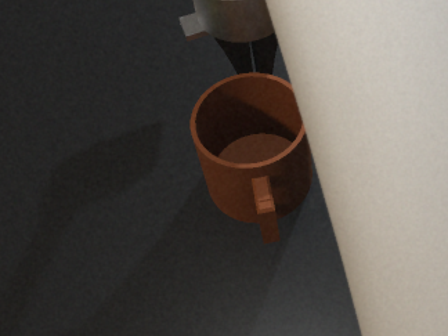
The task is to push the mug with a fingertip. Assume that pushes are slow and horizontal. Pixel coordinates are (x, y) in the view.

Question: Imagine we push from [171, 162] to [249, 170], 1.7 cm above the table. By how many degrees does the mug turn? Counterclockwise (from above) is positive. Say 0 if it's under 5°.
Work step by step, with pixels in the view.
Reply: In the view, it goes mostly right.
The center of mass is at [257, 159]. Projected to the push's height, it's at [259, 170].
The push's line passes through the center of mass.
Pushing right, through the center of mass, slides it with almost no turn.
Answer: 0
